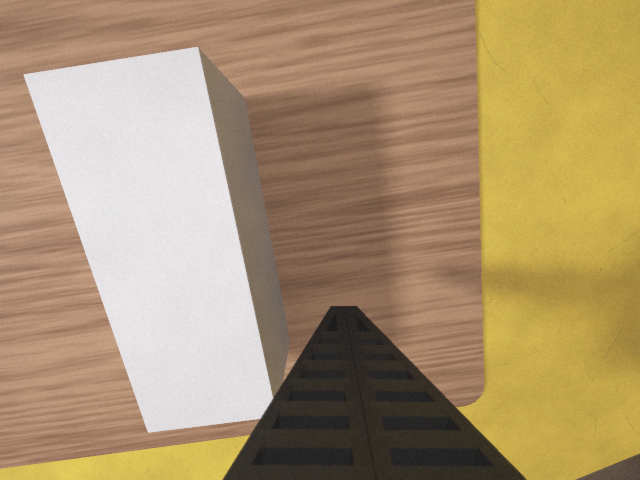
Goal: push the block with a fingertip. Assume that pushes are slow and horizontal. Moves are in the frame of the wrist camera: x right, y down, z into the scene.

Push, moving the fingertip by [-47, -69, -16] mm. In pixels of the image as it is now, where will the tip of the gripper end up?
[194, 103]

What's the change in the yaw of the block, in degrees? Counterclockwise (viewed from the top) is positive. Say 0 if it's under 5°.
10

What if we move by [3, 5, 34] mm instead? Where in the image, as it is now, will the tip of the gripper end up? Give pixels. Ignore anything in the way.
[344, 305]
